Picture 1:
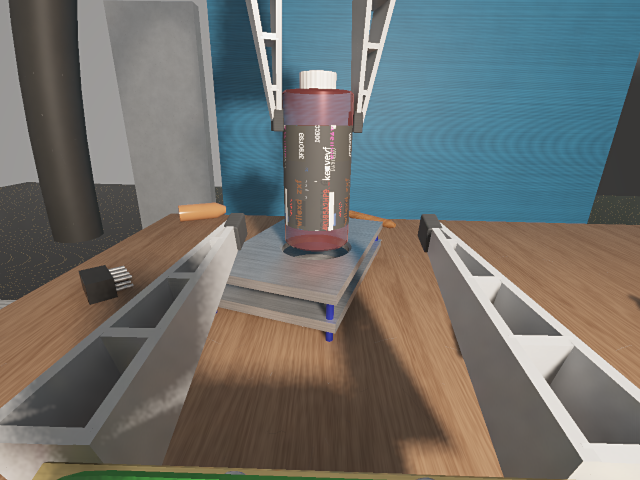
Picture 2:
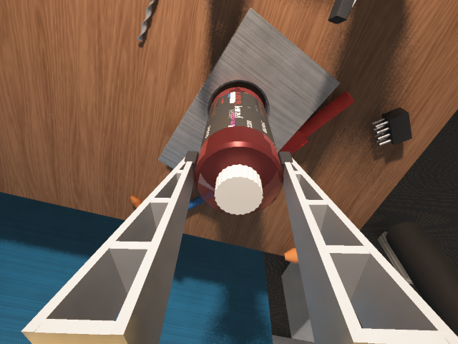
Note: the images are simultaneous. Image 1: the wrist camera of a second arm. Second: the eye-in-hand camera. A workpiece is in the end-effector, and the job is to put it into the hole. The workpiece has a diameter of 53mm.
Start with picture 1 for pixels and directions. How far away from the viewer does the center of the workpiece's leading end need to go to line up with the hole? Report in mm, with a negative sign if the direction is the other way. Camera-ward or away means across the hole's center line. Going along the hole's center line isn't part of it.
-1
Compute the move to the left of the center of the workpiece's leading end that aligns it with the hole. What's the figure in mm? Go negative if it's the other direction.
1
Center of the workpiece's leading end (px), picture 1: (316, 240)
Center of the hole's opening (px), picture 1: (315, 245)
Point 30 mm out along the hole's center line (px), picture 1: (316, 211)
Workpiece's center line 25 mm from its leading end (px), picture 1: (316, 212)
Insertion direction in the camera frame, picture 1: [-0.02, 0.94, 0.34]
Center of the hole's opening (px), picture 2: (238, 112)
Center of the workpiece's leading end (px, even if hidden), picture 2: (237, 114)
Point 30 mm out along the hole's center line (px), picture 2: (238, 123)
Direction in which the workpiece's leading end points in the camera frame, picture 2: [0.02, -0.54, 0.84]
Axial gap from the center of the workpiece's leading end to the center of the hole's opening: 4 mm
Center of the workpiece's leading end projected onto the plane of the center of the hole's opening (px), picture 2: (237, 113)
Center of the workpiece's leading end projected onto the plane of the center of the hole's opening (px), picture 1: (316, 245)
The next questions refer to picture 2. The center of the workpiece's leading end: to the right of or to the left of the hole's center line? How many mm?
Left, 1 mm
